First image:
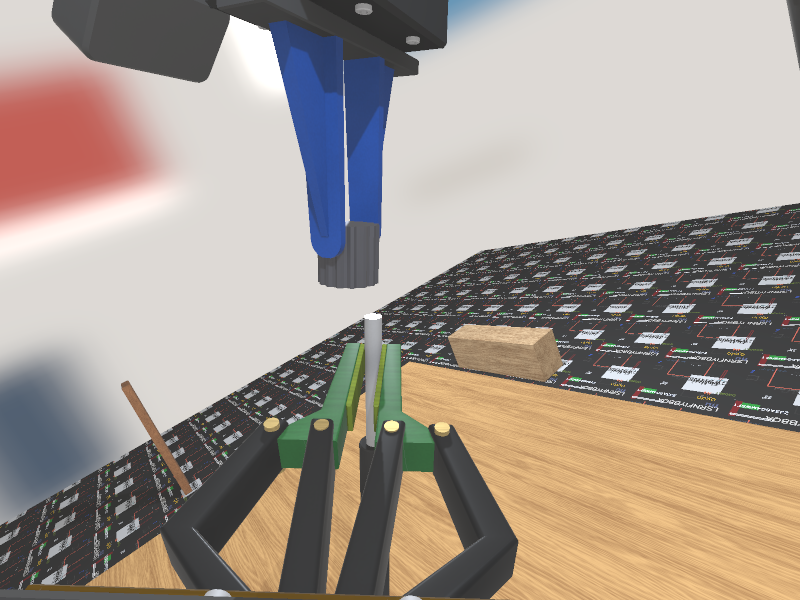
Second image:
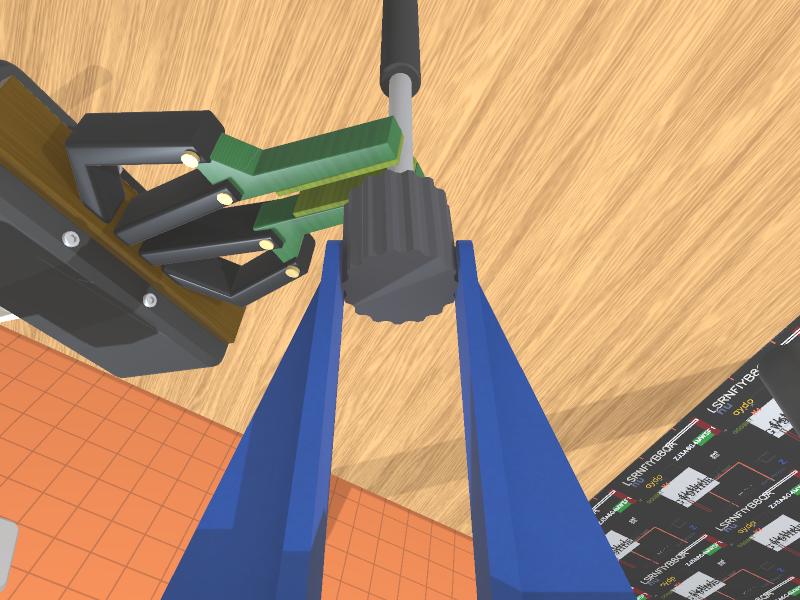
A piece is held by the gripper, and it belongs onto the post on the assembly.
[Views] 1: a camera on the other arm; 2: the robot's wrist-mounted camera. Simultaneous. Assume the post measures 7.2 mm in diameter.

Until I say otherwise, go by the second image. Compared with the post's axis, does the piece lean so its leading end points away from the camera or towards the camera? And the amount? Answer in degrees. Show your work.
Leading end at (396,211)
20 mm back along its center line: (400,278)
If it were straight, that would be at (396,277)
The difference has a component of 0.3 px away from the camera
At about 3.18 px/mm, that's 0.3 / 3.18 = 0.1 mm
Its rear end leans asin(0.1 / 20) = 0° that way
Answer: 0 degrees

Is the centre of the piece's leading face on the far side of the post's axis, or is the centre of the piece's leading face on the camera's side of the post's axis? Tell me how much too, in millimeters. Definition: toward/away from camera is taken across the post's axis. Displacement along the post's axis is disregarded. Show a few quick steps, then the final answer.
The second image: leading end at (396,211), post at (400,206)
The first image: leading end at (348,281), post at (373,316)
Let g be the gap along the axis, d the offset away from the second image's camera, and s the offset to the right in the second image
s ≈ -0.9 mm
In the second image it looks 1.0 mm out along the axis: 0.67 g + 0.74 d = 1.0
In the first image it looks 14.1 mm out along the axis: 0.94 g - 0.17 d + 0.29 s = 14.1
Solving: g = 13.3 mm, d = -10.7 mm
Answer: 10.7 mm to the camera's side
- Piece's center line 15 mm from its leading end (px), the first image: (348,244)
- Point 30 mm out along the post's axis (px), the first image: (372,242)
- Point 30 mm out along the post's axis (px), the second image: (400,297)
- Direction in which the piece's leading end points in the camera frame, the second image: [-0.04, -0.79, 0.62]
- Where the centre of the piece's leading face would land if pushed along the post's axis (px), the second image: (396,173)
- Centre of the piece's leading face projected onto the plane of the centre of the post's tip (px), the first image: (349,313)
